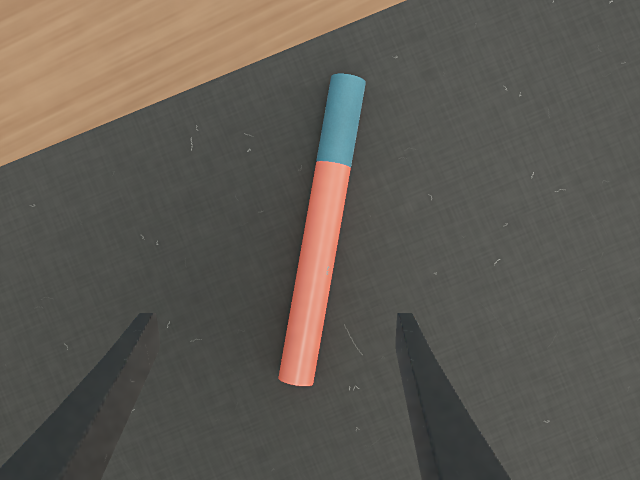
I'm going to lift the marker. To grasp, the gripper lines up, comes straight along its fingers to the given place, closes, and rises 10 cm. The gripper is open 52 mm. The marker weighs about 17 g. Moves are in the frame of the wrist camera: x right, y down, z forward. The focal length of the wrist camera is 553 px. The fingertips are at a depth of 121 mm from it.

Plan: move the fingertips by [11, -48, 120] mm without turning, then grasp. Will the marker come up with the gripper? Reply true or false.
false

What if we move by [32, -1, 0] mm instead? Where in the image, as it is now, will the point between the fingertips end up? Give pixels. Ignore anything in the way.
[422, 323]

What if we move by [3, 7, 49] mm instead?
[299, 324]

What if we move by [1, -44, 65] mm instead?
[296, 166]

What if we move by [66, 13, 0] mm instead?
[578, 389]

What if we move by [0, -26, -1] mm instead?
[276, 210]

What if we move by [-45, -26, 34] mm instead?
[125, 216]

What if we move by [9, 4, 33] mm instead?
[319, 323]
